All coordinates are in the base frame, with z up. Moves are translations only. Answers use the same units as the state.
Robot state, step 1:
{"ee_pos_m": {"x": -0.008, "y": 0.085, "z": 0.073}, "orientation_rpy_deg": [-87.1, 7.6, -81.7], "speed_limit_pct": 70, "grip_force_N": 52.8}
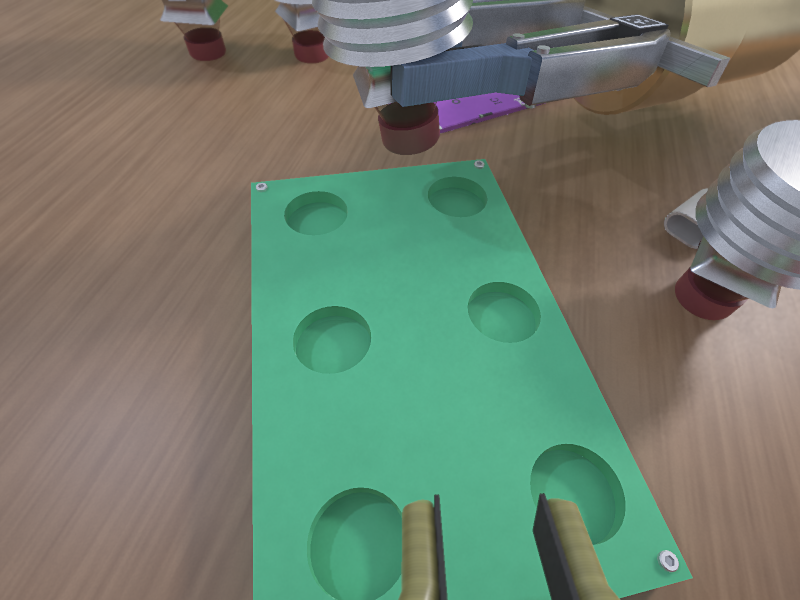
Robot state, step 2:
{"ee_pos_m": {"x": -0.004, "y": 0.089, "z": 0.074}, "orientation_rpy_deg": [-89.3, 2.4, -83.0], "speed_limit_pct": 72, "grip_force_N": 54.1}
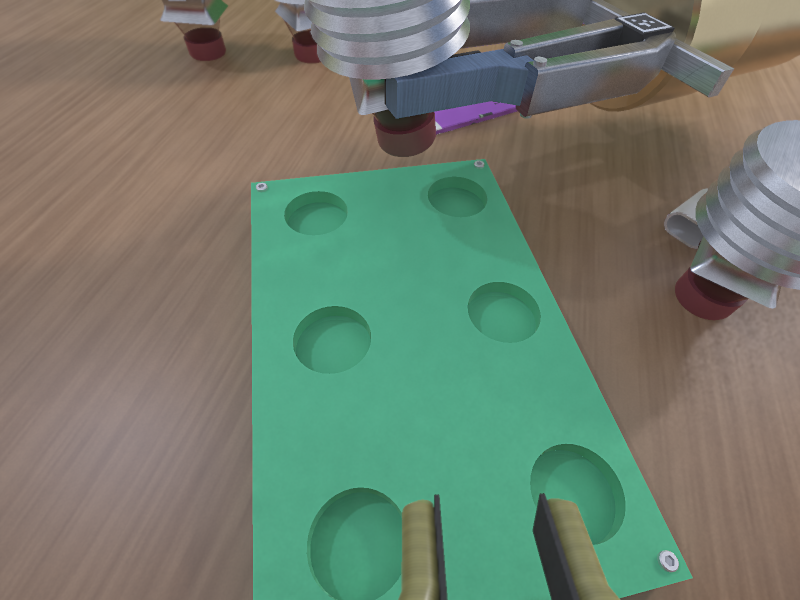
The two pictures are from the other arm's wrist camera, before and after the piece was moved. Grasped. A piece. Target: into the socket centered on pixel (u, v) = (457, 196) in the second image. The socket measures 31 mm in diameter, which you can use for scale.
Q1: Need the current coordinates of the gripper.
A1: {"x": -0.004, "y": 0.089, "z": 0.074}
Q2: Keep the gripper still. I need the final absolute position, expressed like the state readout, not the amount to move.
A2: {"x": -0.004, "y": 0.089, "z": 0.074}
